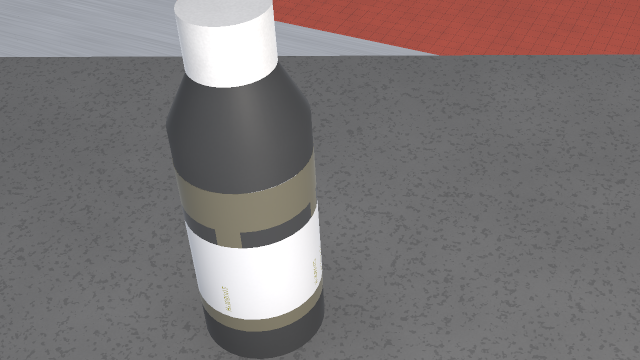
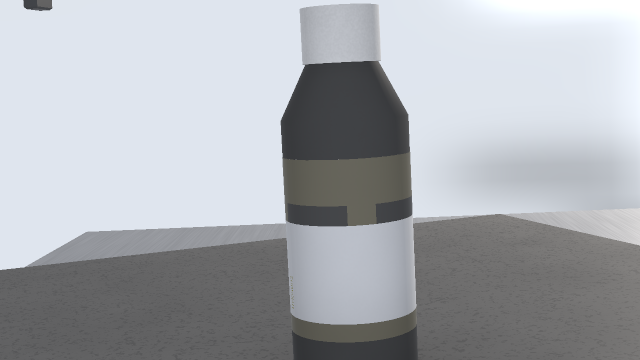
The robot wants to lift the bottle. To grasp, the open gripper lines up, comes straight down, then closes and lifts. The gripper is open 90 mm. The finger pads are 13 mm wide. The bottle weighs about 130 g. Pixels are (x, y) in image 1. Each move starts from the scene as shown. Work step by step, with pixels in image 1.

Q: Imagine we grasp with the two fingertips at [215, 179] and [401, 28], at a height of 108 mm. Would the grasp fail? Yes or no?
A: Way in: clear.
Between the pads: nothing. They close 11 mm to the side of it.
Answer: Yes

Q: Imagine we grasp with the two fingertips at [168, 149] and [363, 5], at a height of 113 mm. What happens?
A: Way in: clear.
The fingers overlap it by 16 mm from their tips.
They meet a corner or a slope.
That's too steep for friction to hold.
Answer: It slips out as the fingers close.
